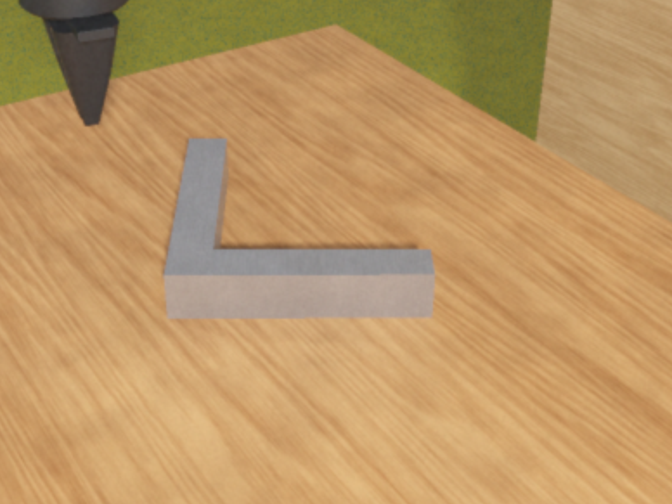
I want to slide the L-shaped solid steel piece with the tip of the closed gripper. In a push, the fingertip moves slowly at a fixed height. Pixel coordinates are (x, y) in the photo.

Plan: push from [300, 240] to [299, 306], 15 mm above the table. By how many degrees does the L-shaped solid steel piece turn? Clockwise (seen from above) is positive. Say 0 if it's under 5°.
16
